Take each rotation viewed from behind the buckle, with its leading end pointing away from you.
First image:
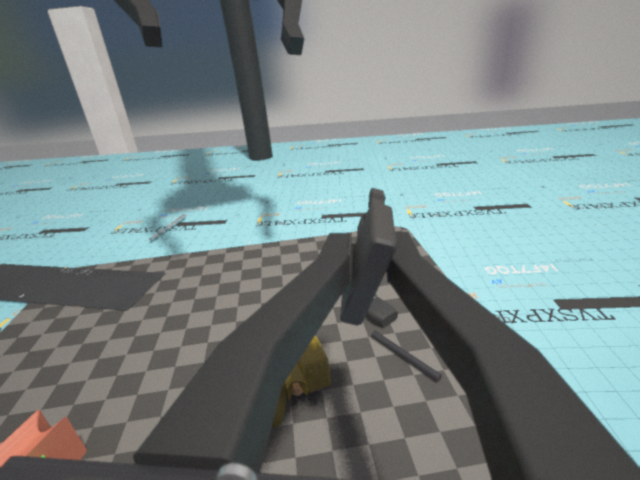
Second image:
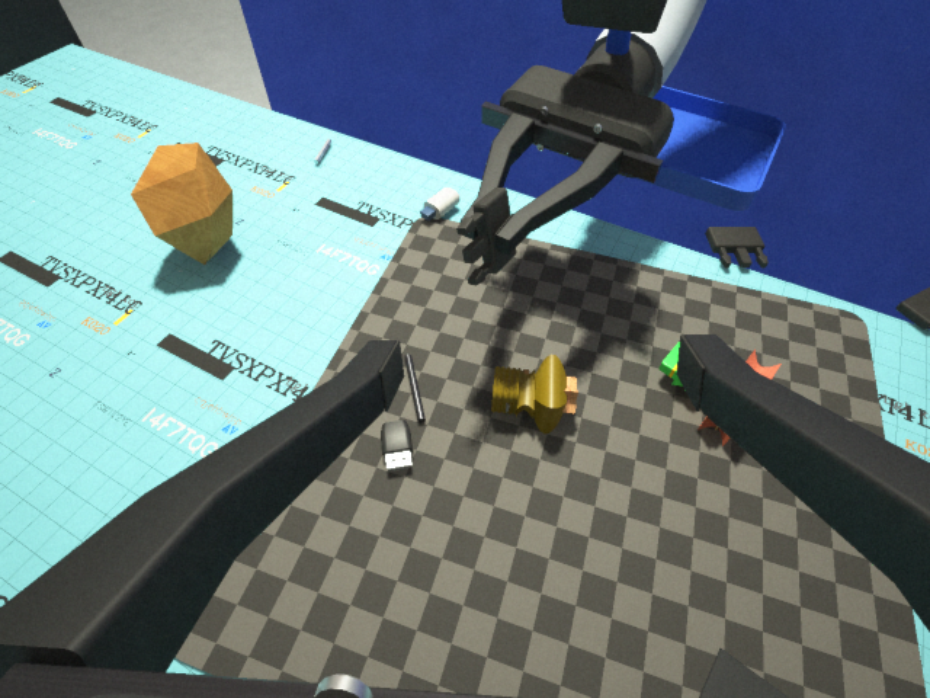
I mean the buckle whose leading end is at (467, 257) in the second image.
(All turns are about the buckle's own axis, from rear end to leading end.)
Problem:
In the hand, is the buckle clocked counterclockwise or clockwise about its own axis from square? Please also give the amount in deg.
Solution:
clockwise, 18 degrees
